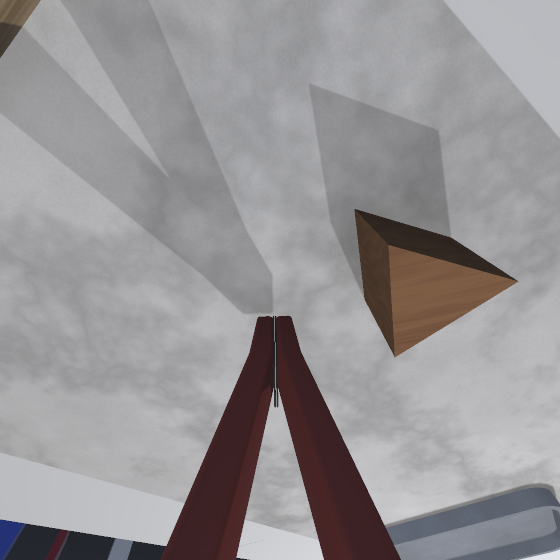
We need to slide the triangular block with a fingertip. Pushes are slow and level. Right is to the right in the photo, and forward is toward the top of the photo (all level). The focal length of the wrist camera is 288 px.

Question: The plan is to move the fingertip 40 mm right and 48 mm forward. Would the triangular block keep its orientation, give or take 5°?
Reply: No
